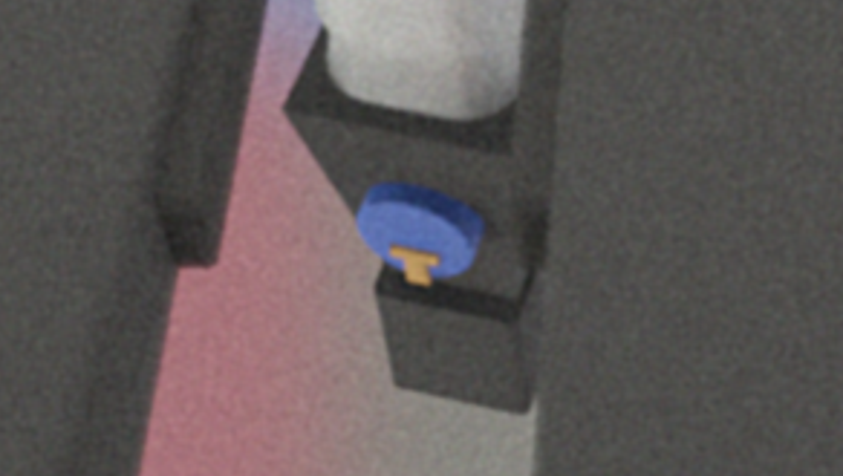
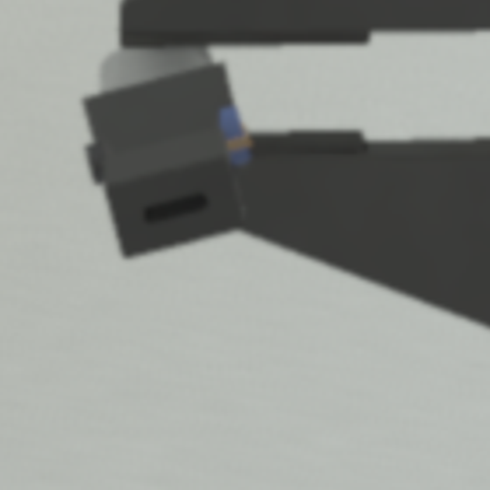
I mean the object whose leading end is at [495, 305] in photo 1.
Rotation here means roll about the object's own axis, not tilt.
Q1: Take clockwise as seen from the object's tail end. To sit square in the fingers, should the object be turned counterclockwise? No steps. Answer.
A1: yes
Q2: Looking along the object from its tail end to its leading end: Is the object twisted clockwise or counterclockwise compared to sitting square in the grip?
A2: clockwise
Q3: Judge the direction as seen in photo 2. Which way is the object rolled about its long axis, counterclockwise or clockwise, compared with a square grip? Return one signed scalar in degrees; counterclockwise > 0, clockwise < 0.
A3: 14
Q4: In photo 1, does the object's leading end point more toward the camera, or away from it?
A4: away
